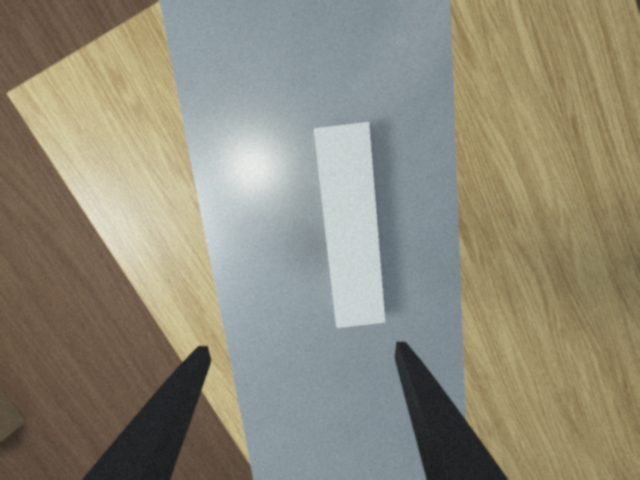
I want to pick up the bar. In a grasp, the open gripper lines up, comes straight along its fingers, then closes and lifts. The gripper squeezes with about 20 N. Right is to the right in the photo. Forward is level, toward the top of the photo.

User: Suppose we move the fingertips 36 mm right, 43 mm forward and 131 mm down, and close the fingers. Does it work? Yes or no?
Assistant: Yes

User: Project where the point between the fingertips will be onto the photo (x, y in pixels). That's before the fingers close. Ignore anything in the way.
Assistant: (349, 227)
